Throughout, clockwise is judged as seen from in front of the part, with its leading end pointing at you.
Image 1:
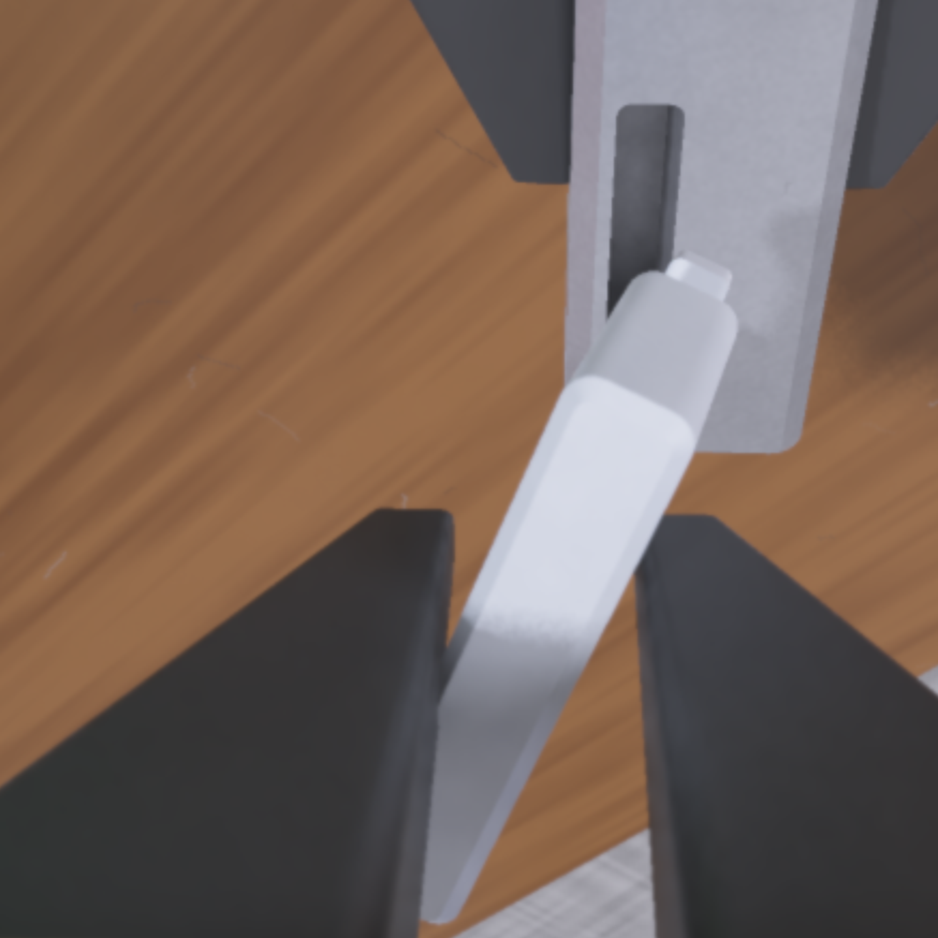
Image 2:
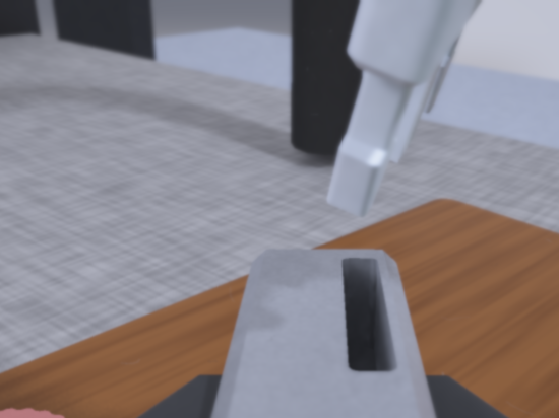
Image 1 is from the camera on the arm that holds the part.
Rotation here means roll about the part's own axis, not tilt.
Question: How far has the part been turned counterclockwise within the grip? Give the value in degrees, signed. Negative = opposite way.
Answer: 21.2
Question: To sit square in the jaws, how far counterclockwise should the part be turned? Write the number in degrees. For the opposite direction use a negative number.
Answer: -21.2
